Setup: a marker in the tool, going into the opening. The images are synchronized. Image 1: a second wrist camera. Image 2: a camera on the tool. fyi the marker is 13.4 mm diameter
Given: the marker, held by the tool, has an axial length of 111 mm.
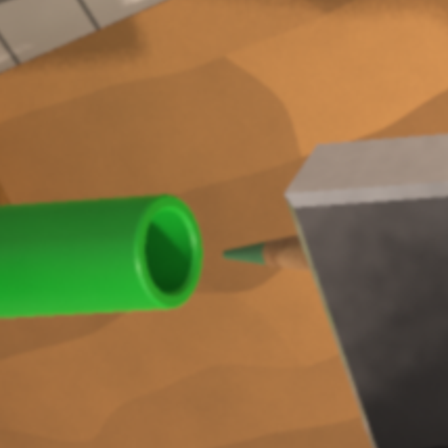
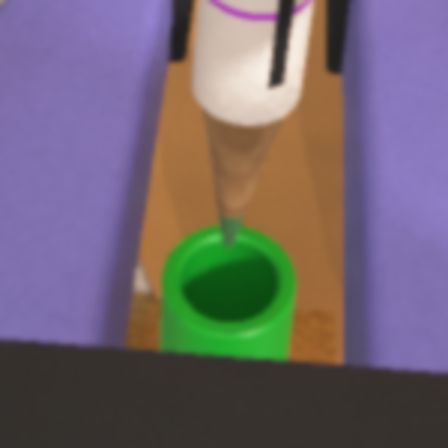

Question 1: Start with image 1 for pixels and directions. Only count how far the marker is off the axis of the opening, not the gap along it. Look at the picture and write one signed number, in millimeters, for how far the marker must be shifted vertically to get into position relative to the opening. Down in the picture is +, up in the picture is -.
-1.1 mm

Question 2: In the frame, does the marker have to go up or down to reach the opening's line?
It has to go up in the frame.

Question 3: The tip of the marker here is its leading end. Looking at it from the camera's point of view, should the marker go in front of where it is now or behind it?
behind
